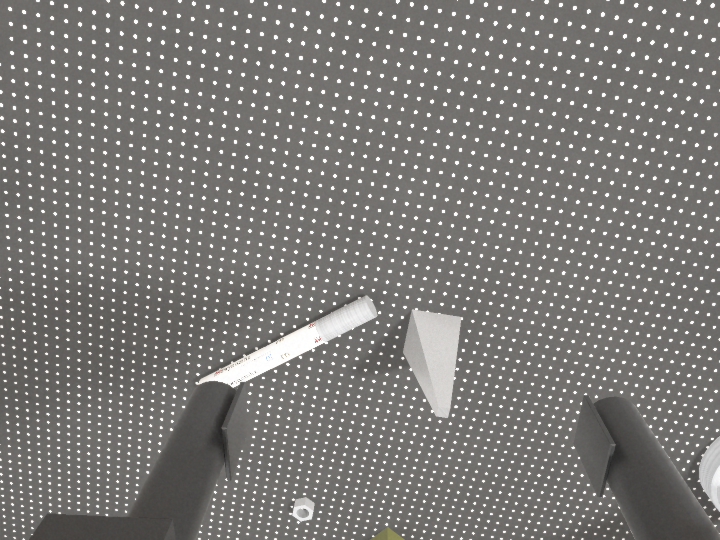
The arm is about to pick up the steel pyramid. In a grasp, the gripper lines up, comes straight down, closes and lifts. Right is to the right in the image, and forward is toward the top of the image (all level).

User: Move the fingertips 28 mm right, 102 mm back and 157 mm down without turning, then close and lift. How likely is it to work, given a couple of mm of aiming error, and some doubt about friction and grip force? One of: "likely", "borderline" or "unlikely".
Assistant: likely

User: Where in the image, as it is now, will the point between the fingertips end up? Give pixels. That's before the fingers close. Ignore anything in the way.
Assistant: (440, 388)

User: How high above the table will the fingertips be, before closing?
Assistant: 65 mm

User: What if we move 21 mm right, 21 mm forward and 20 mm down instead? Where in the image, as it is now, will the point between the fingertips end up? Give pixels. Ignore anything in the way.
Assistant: (483, 309)

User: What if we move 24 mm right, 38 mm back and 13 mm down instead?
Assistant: (481, 485)
